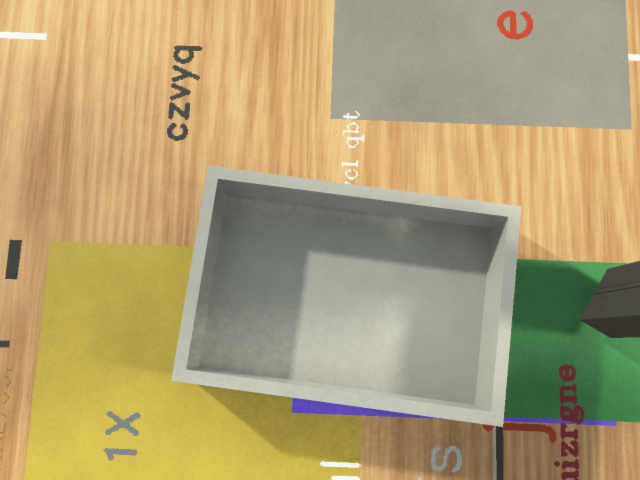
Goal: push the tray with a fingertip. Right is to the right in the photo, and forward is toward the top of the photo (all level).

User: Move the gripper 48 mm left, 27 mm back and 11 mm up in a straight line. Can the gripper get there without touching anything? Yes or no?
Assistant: No
